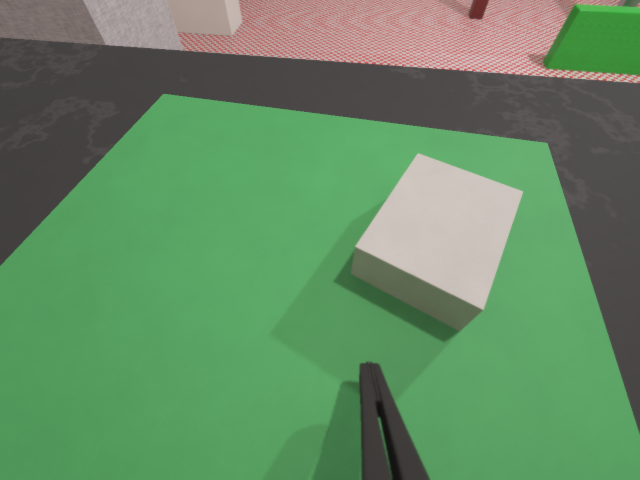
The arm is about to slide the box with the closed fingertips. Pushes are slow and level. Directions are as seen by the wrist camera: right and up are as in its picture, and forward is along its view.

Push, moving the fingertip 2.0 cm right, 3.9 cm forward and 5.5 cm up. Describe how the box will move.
It slides, and turns clockwise by about 20° (seen from above).
